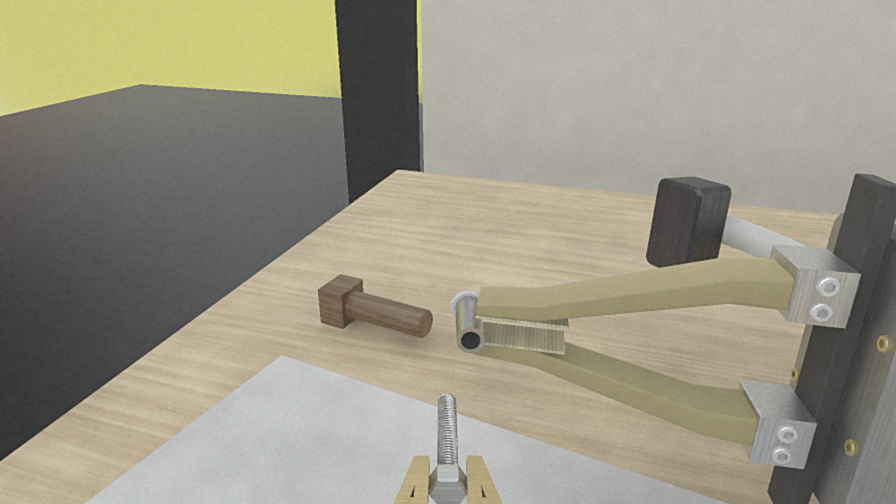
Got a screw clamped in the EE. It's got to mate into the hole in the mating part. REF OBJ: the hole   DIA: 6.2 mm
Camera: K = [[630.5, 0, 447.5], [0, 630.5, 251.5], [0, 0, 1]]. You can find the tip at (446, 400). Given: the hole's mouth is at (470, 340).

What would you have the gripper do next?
Tilt the screw's rear end 3.8° closer to the camera, pivoting on its tip. Move the screw 8.2 mm right and 19.4 mm closer to the camera. Then guide it straight in.
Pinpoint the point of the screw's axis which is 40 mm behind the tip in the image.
(448, 493)
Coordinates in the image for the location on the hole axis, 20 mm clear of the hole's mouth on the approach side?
(473, 373)
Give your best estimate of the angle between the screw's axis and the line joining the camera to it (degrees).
36.2°
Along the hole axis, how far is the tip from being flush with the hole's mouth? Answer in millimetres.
3.0 mm
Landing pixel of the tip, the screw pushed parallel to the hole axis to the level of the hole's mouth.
(446, 395)
